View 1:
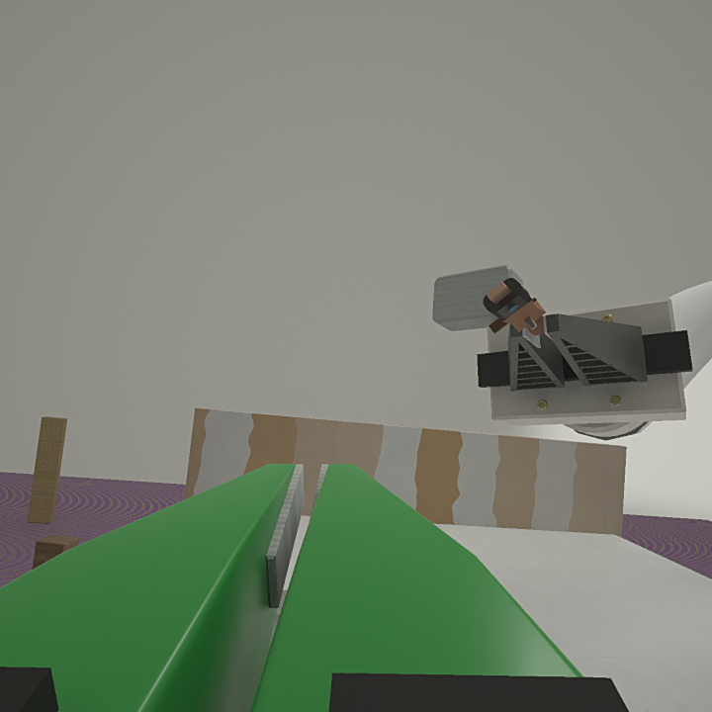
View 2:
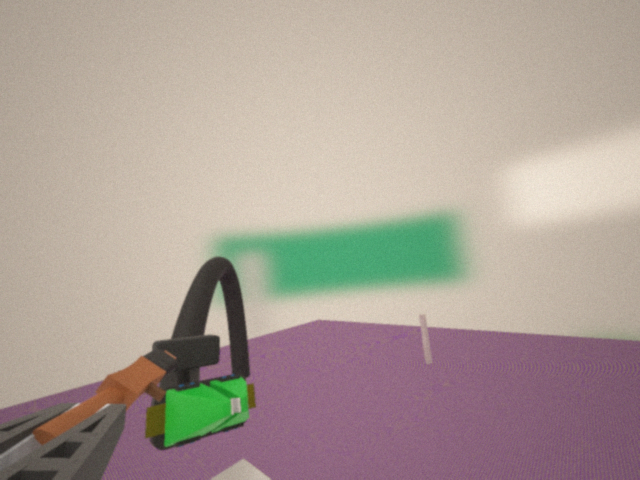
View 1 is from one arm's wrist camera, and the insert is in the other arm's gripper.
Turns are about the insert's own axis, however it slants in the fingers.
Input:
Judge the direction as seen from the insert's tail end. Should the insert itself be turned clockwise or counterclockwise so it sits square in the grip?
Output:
Counterclockwise
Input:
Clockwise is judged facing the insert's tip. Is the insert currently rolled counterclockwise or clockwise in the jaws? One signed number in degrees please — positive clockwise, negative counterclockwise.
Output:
-30
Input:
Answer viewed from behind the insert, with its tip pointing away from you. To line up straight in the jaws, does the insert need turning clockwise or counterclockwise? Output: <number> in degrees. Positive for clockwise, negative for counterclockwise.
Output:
-30
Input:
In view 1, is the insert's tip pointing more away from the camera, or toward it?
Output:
Toward
